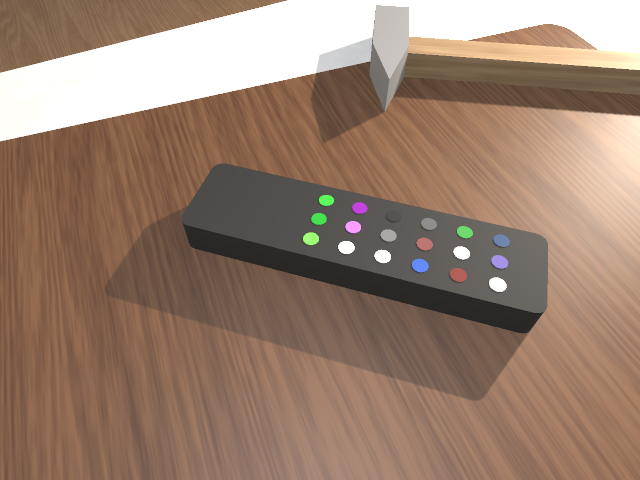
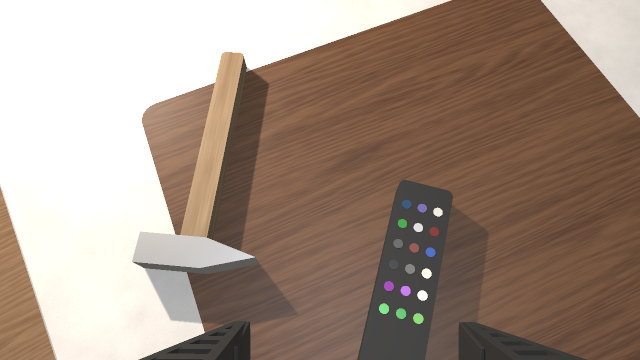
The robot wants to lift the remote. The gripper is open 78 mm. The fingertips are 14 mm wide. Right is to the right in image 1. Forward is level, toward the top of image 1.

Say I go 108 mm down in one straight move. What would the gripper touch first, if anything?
Nothing
